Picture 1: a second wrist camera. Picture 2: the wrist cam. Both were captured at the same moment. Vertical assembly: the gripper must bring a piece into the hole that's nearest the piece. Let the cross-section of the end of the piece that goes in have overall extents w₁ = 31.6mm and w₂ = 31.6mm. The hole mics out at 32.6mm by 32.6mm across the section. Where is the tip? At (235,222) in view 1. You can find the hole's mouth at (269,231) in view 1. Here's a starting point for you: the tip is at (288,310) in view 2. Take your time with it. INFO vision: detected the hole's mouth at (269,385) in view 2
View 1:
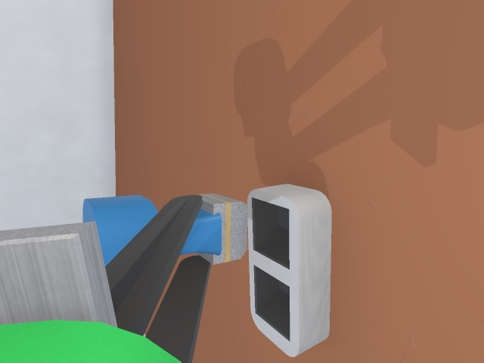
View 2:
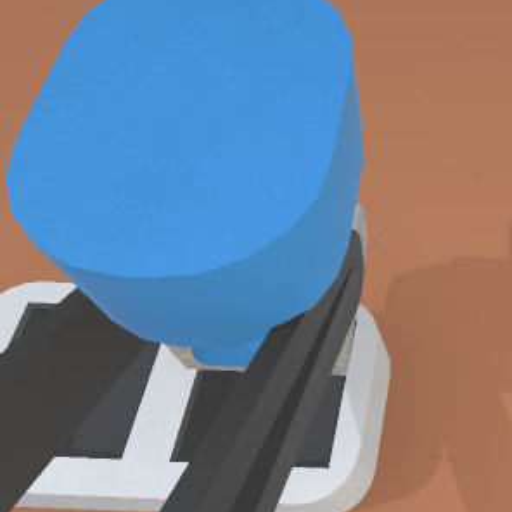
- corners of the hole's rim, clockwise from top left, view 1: (252,199), (287,210), (288,267), (254,248)
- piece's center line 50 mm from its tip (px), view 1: (151,234)
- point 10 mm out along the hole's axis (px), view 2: (256,373)
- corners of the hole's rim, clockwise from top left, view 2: (218,315), (352,322), (325,463), (175,456)
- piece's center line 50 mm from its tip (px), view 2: (240,201)
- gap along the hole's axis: 15 mm
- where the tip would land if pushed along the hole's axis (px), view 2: (303,333)
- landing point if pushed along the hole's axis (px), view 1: (256,217)
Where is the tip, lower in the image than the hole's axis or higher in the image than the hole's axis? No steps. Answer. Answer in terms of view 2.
higher
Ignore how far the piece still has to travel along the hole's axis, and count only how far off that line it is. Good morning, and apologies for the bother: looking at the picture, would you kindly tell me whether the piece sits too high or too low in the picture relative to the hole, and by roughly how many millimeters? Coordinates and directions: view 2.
Too high, by 13 mm
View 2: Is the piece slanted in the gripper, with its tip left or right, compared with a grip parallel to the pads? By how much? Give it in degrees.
left, 8°
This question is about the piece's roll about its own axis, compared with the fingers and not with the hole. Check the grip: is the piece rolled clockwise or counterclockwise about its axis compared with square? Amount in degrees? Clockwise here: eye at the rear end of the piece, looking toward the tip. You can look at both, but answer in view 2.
0°
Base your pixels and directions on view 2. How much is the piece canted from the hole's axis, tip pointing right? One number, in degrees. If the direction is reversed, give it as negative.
-5
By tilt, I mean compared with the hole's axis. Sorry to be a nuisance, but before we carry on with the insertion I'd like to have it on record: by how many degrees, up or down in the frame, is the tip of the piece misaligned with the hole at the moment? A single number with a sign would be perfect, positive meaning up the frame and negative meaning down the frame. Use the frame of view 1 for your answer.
-4°
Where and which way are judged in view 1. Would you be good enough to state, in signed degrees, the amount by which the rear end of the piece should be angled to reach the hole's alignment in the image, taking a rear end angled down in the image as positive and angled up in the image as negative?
+4°
